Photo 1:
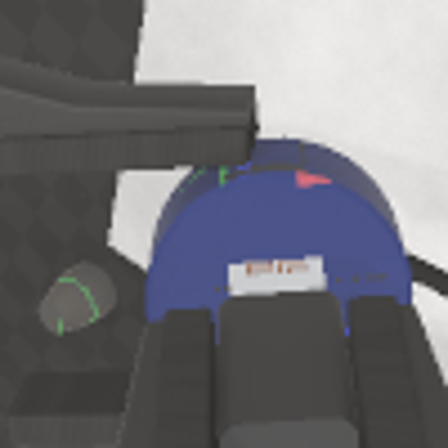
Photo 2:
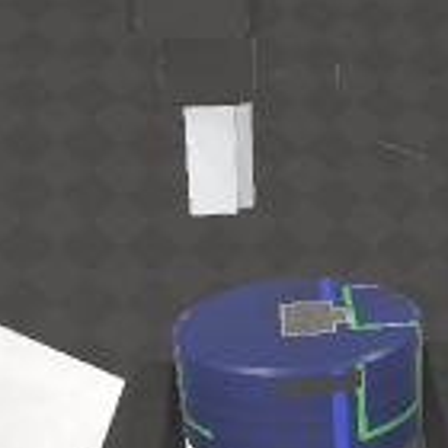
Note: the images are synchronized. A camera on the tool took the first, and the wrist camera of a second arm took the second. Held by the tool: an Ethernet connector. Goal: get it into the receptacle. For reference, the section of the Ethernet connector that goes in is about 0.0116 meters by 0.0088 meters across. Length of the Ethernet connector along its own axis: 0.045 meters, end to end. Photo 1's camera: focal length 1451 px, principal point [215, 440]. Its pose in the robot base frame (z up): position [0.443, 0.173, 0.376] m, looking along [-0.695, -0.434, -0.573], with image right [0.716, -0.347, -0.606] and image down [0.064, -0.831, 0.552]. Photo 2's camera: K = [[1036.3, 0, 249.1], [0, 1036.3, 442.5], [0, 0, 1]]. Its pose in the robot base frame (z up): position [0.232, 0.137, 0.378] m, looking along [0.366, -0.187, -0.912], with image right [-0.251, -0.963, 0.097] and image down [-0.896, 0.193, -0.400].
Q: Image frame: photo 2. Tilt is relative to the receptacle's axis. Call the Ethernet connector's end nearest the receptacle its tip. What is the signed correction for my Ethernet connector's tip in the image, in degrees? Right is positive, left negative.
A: 3.0°

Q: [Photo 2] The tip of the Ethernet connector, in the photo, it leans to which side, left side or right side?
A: left

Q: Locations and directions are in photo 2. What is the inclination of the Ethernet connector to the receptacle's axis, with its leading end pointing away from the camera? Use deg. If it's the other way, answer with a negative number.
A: -0.2

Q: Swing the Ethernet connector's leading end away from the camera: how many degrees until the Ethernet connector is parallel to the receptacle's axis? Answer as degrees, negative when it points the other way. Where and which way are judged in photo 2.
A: +0.2
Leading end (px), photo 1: [276, 283]
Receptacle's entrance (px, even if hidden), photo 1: [280, 315]
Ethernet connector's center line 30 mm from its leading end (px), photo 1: [285, 399]
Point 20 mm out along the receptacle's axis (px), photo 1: [283, 375]
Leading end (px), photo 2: [215, 204]
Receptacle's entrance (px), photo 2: [307, 317]
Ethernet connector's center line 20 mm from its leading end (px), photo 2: [209, 58]
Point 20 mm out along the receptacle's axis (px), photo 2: [299, 188]
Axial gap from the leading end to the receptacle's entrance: 18.6 mm
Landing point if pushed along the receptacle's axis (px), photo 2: [227, 324]
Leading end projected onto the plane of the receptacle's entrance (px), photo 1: [273, 233]

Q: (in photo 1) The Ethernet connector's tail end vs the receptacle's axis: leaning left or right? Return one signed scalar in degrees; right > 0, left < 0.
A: +0.2

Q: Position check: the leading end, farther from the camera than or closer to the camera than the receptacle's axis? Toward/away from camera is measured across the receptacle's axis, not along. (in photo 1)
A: Closer

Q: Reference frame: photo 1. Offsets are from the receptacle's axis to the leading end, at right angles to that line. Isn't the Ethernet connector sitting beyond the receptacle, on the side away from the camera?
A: No
